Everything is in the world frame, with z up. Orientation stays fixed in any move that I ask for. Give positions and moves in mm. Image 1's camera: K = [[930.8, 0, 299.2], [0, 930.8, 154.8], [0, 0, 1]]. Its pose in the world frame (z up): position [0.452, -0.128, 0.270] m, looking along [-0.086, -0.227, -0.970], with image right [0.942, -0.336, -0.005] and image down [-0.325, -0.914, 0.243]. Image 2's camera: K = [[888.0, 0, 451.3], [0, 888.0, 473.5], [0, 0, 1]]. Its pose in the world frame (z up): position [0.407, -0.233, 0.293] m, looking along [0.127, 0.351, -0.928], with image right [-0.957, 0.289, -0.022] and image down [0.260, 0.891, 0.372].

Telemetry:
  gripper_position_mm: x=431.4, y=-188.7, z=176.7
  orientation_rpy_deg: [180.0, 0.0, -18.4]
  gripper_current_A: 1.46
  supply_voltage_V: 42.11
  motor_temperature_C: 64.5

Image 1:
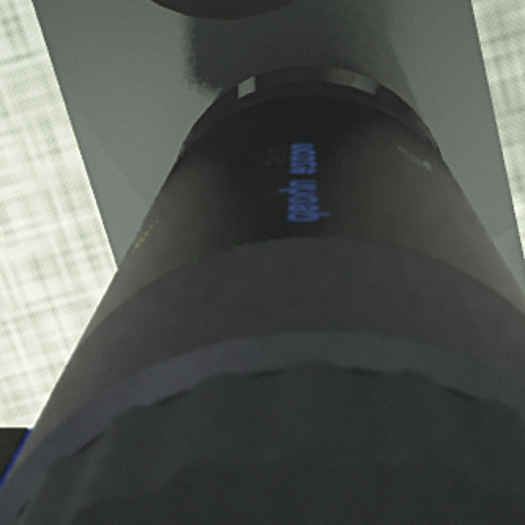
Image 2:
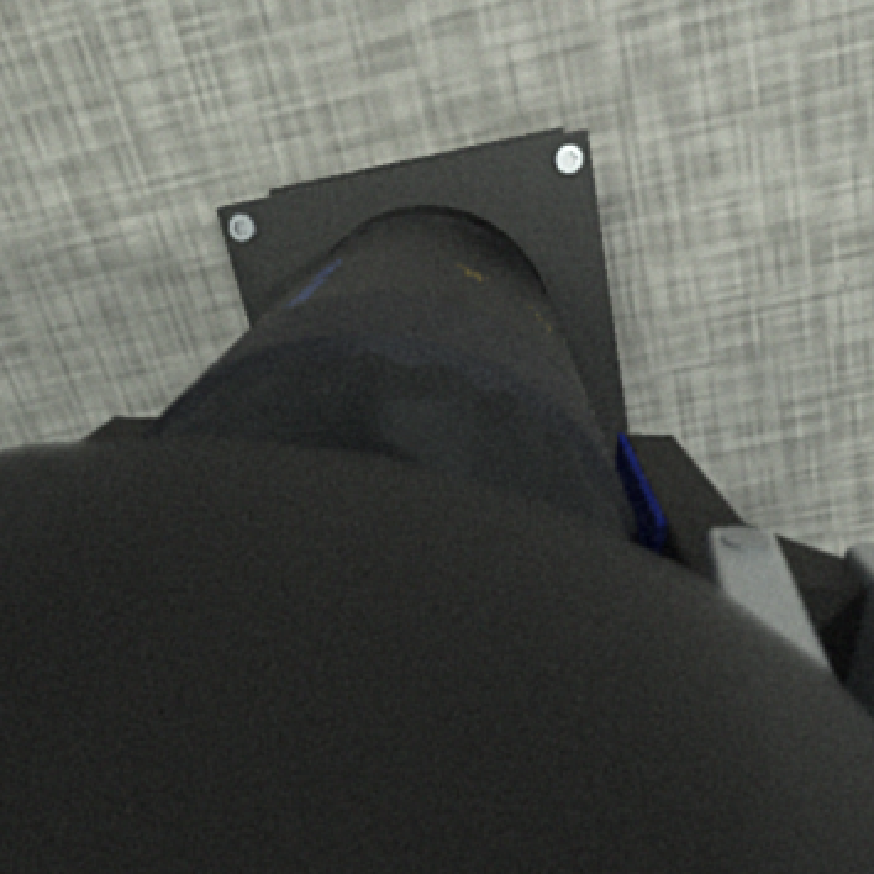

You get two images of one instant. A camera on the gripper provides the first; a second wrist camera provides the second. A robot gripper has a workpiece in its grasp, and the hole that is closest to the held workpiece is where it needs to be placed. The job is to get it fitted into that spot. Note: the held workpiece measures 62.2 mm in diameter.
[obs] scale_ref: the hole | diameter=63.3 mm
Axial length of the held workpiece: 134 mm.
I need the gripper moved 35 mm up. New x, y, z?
x=431.4, y=-188.7, z=211.7
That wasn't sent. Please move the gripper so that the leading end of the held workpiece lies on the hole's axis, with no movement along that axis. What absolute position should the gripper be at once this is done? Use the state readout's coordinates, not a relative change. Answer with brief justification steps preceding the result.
Now at x=431.4, y=-188.7, z=176.7
Move by x=0.1, y=0.0, z=0.0
x: 431.4 + 0.1 = 431.5
y: -188.7 + 0.0 = -188.7
z: 176.7 + 0.0 = 176.7
=> x=431.5, y=-188.7, z=176.7
